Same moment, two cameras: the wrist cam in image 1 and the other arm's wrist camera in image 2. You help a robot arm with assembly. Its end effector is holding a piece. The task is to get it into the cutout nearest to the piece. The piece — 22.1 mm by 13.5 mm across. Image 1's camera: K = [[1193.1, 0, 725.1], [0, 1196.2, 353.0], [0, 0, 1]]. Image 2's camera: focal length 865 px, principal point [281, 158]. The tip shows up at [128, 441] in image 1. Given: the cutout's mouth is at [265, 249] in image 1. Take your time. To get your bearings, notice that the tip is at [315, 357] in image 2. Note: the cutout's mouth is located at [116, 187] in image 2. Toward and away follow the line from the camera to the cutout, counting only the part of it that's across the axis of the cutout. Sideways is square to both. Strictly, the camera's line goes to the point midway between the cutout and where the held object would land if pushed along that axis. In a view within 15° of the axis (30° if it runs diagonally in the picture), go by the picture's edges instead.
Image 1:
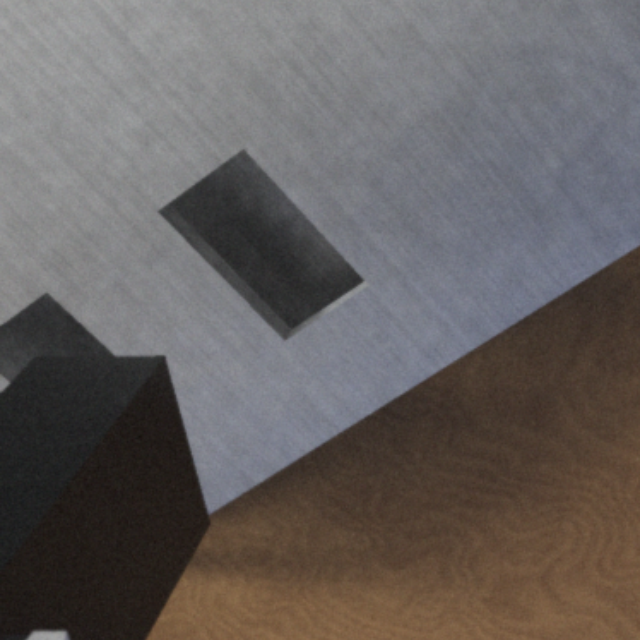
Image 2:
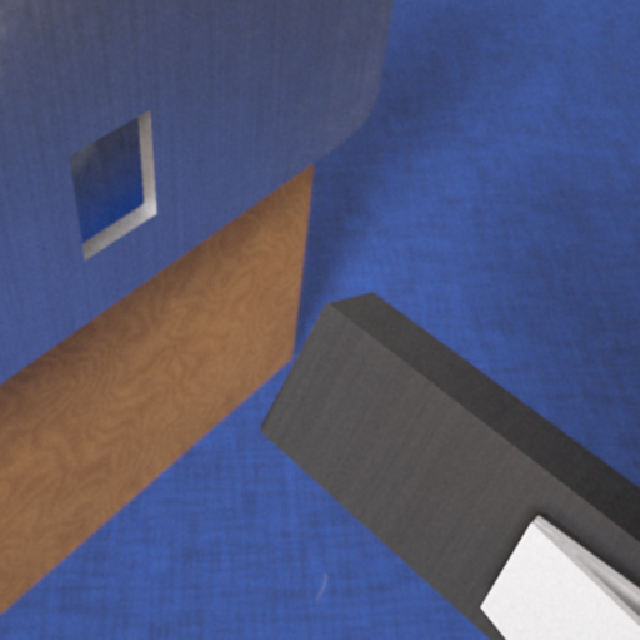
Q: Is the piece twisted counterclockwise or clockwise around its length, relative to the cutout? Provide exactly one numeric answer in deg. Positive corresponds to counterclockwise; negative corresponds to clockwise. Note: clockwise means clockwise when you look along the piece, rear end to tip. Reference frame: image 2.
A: -33
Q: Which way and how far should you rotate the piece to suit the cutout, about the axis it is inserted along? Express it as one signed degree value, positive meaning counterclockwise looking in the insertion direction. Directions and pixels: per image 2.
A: +33°
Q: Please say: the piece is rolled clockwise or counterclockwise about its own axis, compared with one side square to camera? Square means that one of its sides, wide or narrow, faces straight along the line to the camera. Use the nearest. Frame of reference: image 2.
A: counterclockwise
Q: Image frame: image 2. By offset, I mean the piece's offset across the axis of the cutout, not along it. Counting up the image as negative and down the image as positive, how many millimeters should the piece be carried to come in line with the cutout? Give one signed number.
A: -1.1 mm
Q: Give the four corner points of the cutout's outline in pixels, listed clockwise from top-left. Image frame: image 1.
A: [157, 211], [243, 148], [368, 285], [284, 341]
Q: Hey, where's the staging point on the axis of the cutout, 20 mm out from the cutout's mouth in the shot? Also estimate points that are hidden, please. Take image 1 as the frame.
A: [216, 315]
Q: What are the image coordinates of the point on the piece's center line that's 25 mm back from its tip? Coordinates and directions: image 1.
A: [16, 596]
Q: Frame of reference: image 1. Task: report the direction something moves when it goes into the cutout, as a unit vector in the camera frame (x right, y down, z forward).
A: [-0.02, -0.50, 0.86]
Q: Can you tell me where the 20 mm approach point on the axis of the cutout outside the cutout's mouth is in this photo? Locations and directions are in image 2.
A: [195, 250]
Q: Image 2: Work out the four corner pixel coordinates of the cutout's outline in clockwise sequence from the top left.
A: [69, 155], [150, 109], [156, 213], [84, 260]
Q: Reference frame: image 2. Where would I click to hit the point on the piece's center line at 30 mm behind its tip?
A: [487, 498]
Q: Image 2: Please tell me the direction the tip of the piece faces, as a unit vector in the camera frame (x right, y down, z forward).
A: [-0.73, -0.50, 0.48]
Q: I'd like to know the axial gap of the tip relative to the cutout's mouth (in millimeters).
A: 46.9 mm
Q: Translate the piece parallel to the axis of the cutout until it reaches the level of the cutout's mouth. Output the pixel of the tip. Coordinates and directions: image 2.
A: [112, 192]
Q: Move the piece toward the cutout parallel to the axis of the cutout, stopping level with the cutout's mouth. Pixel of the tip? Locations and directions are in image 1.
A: [262, 255]
